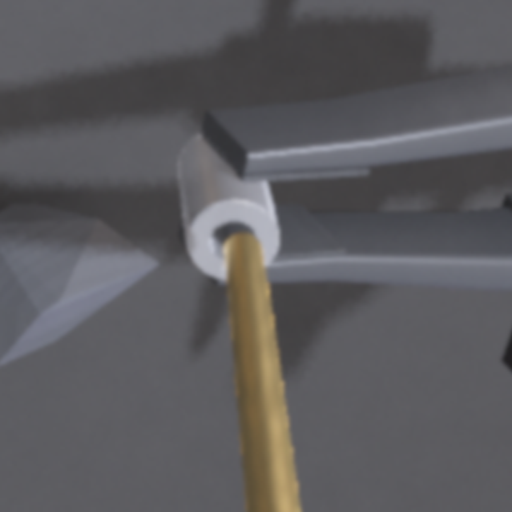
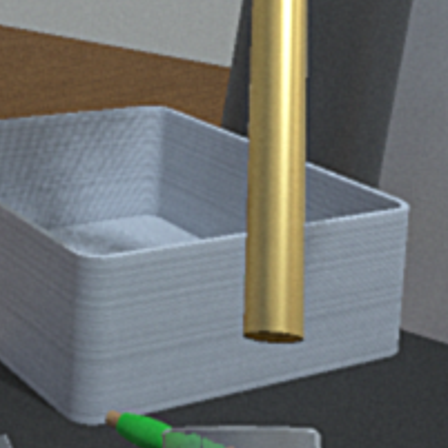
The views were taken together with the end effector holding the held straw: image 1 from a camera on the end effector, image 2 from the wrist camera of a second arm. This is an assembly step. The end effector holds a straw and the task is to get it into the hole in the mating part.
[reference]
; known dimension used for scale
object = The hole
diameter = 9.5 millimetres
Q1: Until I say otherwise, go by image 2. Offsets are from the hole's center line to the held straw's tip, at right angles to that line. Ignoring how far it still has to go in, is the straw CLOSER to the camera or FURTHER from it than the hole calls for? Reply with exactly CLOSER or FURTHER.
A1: FURTHER

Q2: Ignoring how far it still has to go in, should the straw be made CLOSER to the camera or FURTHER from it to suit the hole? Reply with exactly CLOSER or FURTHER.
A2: CLOSER

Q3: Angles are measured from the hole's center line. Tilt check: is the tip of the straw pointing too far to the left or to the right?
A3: left

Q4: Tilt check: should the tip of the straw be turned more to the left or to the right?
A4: right

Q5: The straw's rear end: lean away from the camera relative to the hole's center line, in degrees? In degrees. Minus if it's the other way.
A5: 5
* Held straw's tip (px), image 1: (243, 250)
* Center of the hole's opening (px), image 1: (233, 241)
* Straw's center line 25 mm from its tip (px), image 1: (250, 313)
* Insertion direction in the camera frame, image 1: [-0.02, -0.45, 0.89]
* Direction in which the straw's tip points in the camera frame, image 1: [0.03, -0.36, 0.93]
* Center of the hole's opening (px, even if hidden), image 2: (239, 430)
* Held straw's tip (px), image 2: (273, 337)
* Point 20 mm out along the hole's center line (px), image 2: (232, 263)
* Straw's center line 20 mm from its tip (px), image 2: (276, 182)
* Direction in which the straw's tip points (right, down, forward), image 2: [-0.09, 0.89, -0.45]
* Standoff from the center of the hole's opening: 11 mm
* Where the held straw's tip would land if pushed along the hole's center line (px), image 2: (278, 431)
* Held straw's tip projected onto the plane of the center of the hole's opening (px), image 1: (237, 221)

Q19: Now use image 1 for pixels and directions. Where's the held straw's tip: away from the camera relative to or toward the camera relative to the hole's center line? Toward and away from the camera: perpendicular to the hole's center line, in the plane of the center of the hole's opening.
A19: Toward

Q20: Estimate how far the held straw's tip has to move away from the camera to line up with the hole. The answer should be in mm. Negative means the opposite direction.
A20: 4
